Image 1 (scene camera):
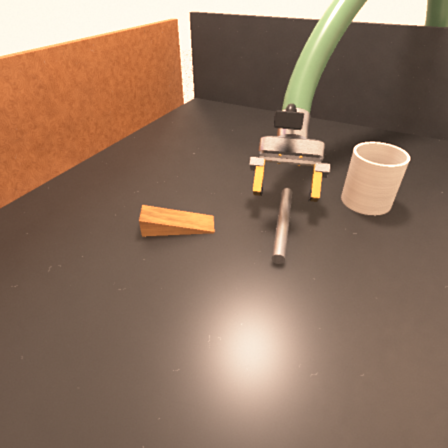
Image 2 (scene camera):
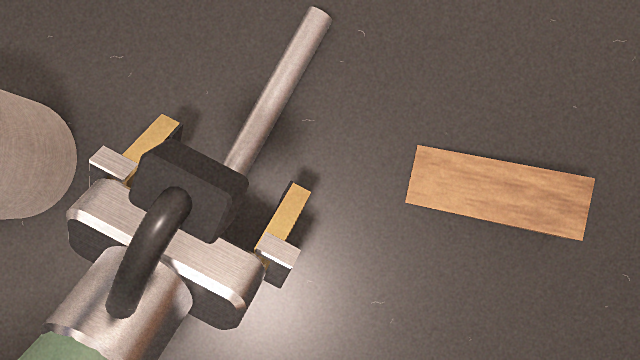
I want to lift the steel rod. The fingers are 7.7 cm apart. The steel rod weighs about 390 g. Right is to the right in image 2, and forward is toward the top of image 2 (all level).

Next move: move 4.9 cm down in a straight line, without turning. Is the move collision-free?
No.
